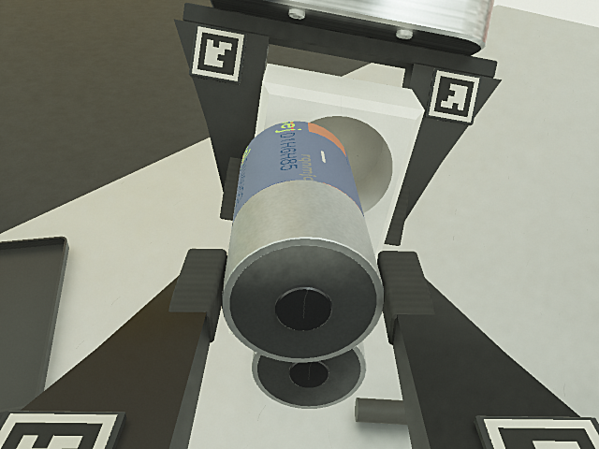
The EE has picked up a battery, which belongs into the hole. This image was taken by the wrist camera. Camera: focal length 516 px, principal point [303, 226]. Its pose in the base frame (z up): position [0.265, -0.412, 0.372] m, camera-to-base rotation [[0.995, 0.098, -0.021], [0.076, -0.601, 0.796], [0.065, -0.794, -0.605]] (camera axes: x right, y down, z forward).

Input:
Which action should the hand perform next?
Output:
Swing the battery's tail end 3° left, pivoting on its tip. Shift the battery 0.012 m right and 0.001 m away from the camera. Then slide it straight in.
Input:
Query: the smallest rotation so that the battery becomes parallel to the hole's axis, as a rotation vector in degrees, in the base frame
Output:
[-1, 0, -3]
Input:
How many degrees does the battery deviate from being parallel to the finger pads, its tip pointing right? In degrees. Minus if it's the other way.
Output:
-3
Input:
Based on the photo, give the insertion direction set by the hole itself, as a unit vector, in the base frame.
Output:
[-0.06, 0.99, -0.11]
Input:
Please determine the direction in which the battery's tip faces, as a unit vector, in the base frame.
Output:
[-0.11, 0.99, -0.09]
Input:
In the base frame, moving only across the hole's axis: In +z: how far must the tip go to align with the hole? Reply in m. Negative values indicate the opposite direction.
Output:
0.000
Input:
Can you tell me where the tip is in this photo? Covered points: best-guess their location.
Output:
[295, 172]
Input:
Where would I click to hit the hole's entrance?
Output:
[335, 171]
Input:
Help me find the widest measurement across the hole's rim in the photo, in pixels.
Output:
115
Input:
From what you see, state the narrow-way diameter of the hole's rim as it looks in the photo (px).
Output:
104
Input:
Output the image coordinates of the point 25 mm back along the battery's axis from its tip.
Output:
[297, 215]
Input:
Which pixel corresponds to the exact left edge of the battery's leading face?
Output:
[240, 175]
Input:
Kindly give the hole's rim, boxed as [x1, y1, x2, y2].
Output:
[278, 116, 392, 220]
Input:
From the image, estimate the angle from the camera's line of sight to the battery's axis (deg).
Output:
26
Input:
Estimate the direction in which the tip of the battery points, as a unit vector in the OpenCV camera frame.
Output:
[-0.04, -0.53, 0.85]
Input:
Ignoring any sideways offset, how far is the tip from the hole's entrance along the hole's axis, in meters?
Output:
0.002 m
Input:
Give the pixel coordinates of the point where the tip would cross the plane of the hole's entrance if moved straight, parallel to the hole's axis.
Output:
[295, 169]
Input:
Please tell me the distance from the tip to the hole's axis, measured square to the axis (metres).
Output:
0.012
